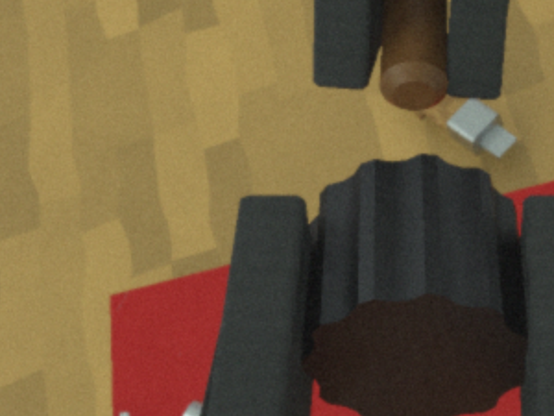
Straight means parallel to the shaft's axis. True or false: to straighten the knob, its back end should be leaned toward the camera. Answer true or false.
false

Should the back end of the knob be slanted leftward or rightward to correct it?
It should be slanted leftward.

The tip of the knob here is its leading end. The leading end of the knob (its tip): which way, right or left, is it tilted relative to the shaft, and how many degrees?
Left, 2°

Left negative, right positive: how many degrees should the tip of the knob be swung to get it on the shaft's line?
2°

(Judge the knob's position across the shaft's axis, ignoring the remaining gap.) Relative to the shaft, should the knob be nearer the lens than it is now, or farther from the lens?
Nearer

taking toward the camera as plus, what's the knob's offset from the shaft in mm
-2.3 mm
